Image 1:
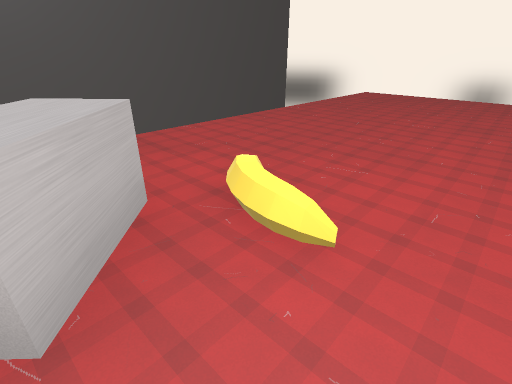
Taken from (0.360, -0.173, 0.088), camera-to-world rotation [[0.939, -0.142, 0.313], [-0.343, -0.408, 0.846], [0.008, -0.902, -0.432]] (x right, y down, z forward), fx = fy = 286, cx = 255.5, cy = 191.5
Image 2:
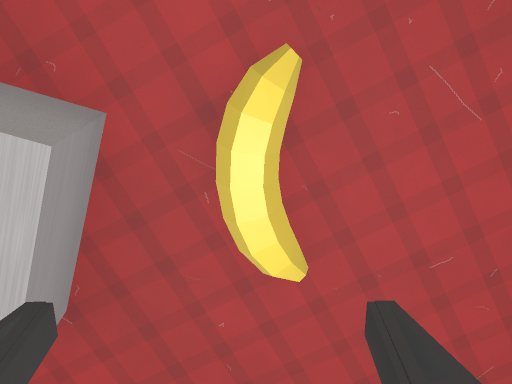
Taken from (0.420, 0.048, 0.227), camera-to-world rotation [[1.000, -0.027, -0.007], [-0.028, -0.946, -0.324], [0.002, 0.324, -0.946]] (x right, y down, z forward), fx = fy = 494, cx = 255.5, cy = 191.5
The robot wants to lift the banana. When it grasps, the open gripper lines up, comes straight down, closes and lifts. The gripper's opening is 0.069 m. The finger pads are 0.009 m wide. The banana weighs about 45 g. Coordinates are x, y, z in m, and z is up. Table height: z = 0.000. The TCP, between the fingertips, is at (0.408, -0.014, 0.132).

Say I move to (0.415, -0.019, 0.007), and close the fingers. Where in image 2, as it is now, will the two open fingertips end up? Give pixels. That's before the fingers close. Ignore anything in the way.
(174, 175) and (322, 174)

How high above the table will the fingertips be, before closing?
0.007 m

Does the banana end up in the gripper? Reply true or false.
true

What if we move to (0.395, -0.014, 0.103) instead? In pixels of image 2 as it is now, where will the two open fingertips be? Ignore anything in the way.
(49, 261) and (296, 260)
